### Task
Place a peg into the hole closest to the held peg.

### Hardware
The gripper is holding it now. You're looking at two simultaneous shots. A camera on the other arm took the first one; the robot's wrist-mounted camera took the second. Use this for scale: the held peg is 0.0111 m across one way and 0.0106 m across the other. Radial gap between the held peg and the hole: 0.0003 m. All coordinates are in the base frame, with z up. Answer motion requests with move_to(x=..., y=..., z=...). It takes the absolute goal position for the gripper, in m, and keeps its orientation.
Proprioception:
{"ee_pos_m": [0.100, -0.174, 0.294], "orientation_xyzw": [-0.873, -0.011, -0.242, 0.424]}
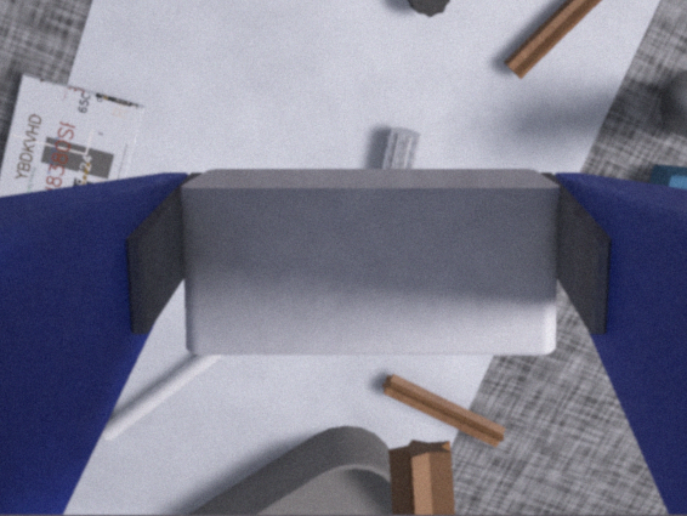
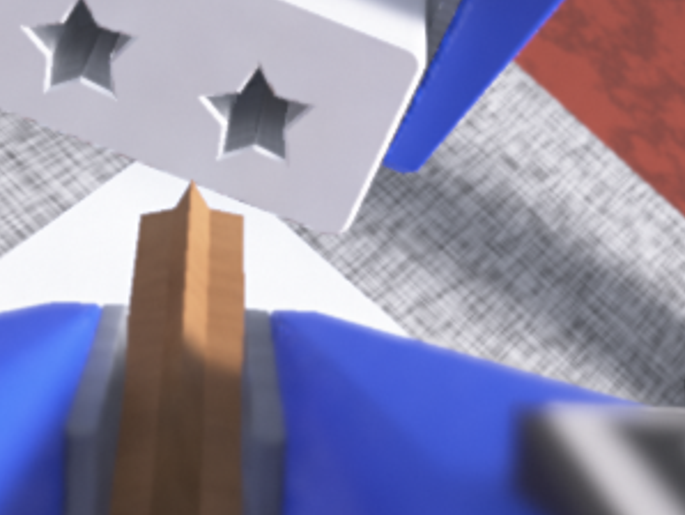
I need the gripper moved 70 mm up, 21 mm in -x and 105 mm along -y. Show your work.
Now at [0.100, -0.174, 0.294]
Move by [-0.021, -0.105, 0.070]
x: 0.100 - 0.021 = 0.079
y: -0.174 - 0.105 = -0.279
z: 0.294 + 0.070 = 0.364
Final answer: move_to(x=0.079, y=-0.279, z=0.364)
